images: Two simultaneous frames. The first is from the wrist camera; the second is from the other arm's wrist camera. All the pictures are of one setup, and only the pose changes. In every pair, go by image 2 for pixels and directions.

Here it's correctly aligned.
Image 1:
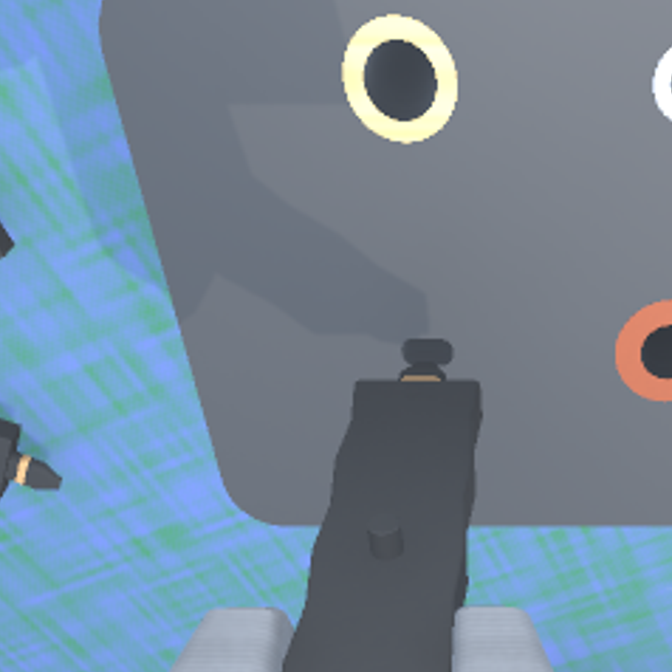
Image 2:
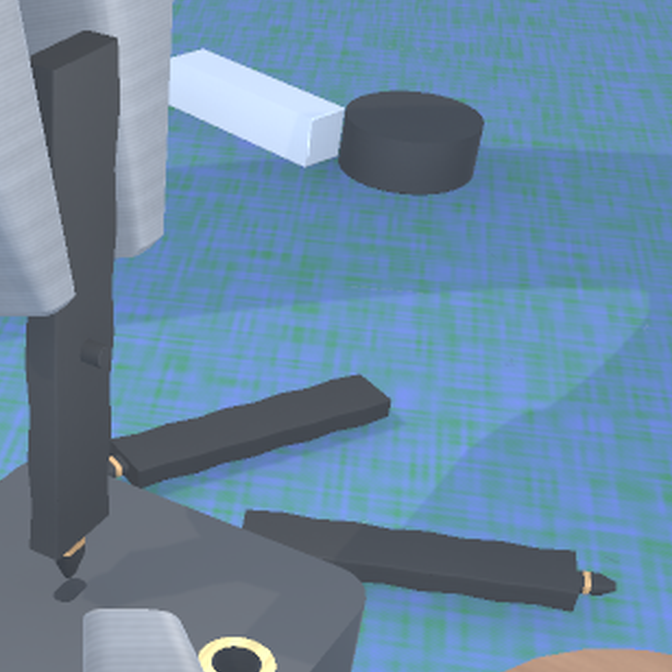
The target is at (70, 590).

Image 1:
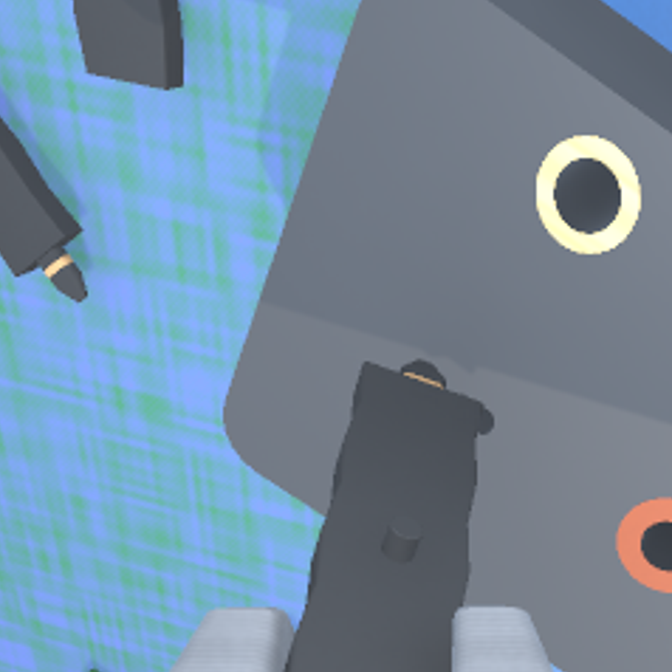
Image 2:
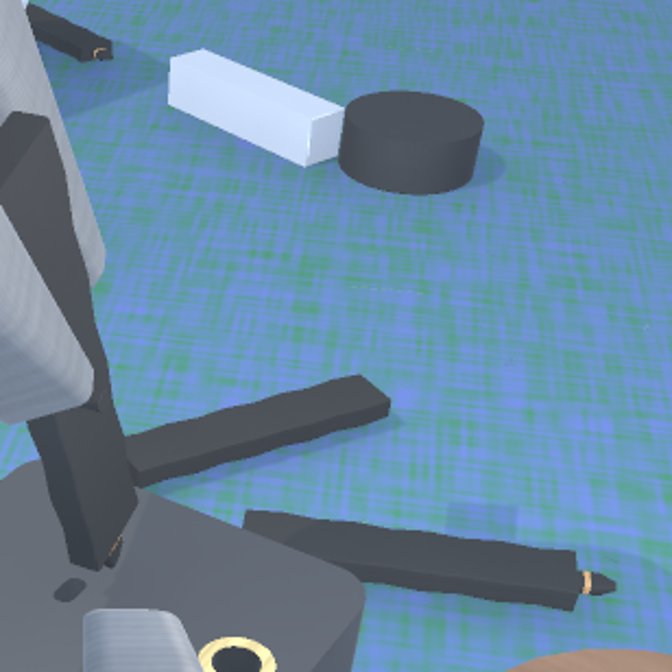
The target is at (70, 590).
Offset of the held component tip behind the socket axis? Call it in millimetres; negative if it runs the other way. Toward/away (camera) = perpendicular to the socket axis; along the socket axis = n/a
4.1
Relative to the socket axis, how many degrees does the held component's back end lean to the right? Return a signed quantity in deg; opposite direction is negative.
-10
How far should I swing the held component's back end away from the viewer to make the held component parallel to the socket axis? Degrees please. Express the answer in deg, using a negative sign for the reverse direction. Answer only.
16
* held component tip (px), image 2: (113, 562)

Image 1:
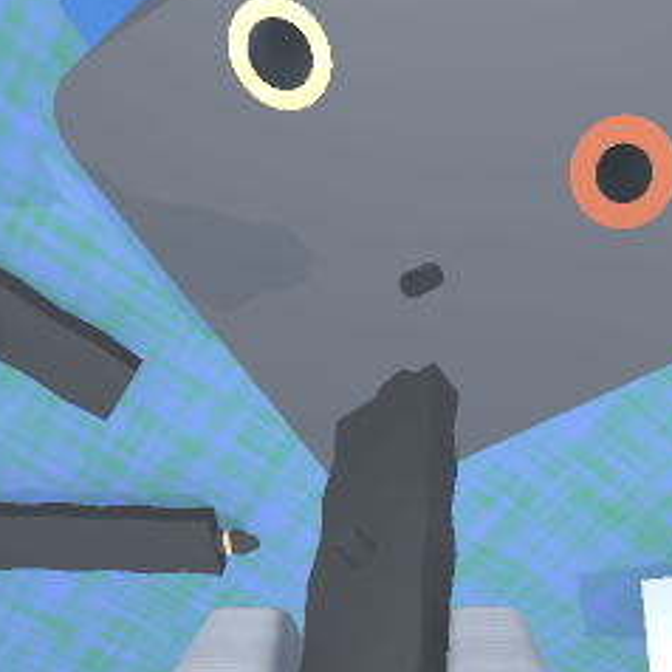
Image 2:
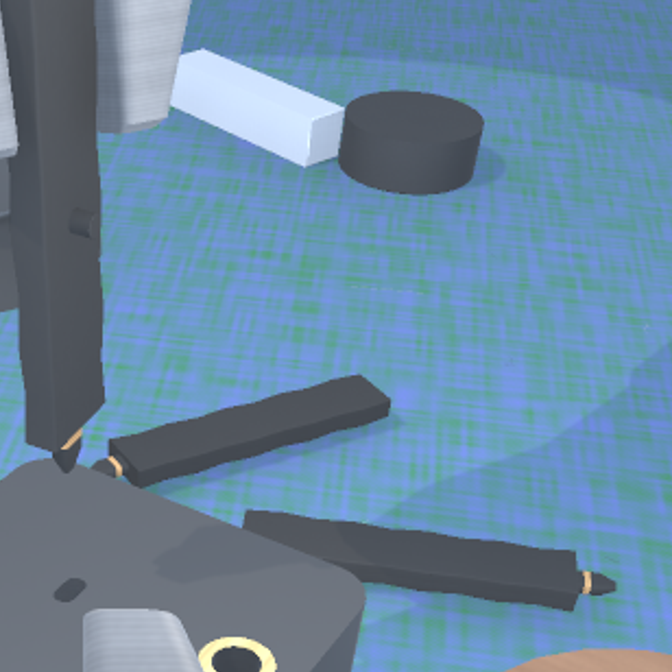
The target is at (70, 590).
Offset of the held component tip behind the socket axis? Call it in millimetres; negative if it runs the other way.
2.5
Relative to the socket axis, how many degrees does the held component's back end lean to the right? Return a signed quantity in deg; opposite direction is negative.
-2
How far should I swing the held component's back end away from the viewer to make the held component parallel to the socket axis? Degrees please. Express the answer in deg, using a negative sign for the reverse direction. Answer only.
3
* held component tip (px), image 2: (68, 468)

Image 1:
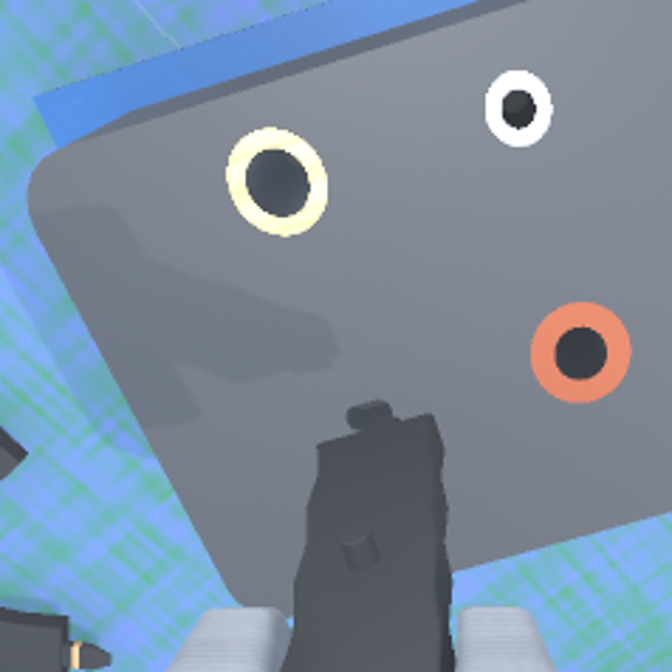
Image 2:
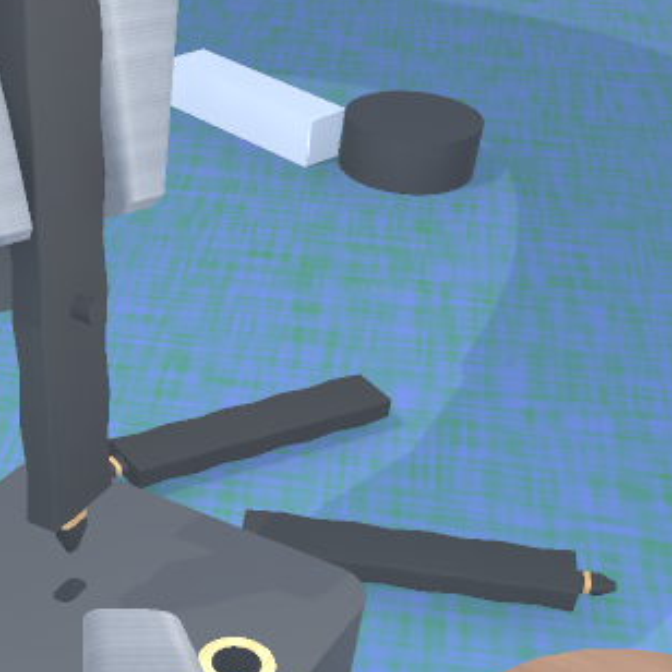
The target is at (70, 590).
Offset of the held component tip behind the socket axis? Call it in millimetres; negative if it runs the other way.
-4.3
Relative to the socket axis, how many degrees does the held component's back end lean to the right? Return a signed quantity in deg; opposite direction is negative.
-2
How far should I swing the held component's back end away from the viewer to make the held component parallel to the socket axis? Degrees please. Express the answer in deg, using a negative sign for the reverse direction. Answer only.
-1
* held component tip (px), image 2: (72, 548)

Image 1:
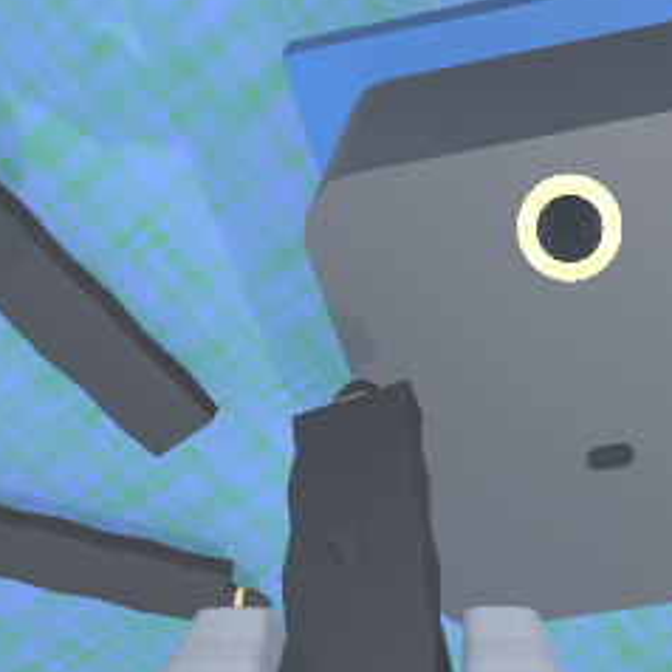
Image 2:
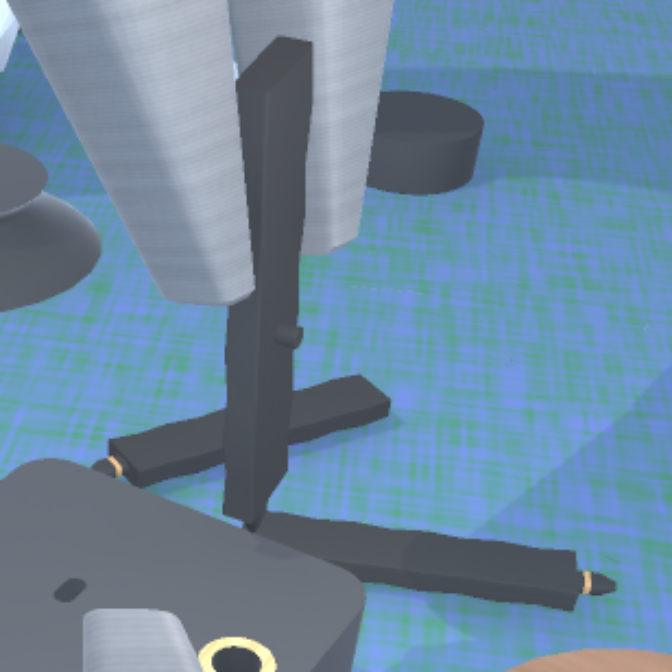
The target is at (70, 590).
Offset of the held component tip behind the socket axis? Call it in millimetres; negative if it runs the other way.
15.6
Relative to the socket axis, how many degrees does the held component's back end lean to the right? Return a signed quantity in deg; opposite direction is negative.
-4
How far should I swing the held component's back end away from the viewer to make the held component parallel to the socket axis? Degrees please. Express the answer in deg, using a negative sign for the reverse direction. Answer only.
8
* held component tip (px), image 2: (254, 528)

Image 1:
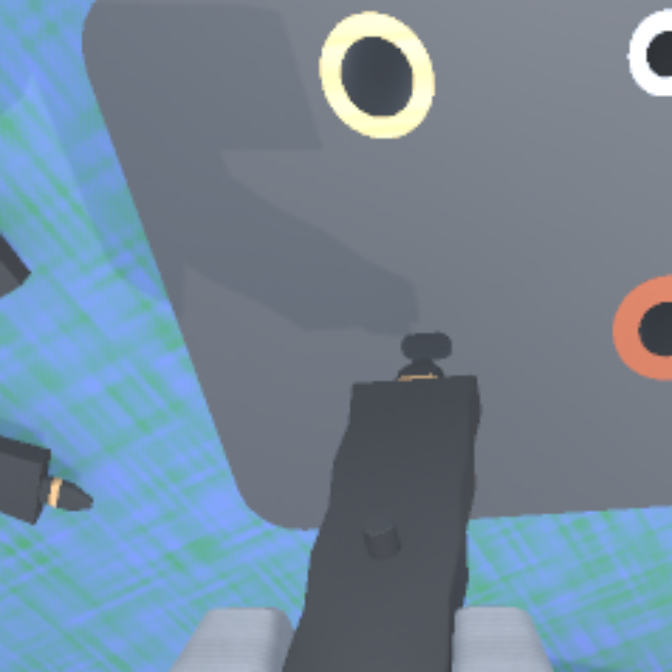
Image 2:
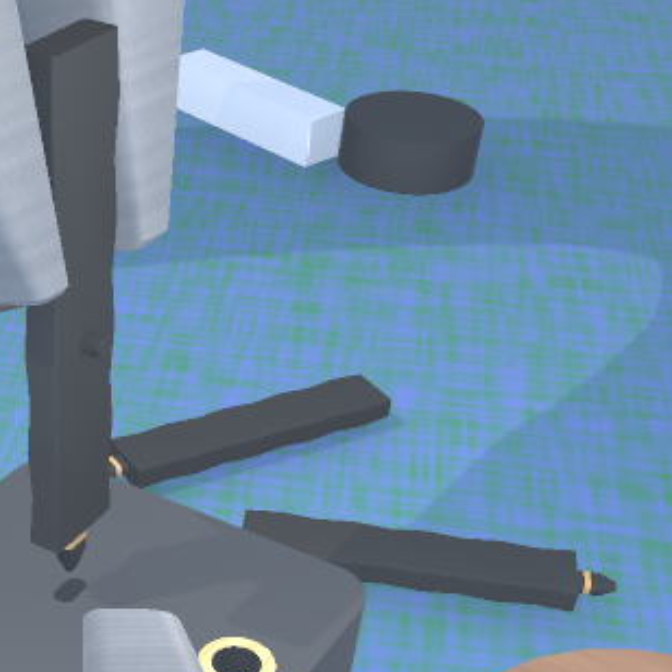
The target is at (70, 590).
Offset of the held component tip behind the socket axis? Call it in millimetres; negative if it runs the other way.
-0.1
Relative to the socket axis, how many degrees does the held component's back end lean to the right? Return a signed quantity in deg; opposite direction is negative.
0
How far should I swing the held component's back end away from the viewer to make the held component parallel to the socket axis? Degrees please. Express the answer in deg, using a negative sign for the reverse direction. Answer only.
0
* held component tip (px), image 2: (71, 567)
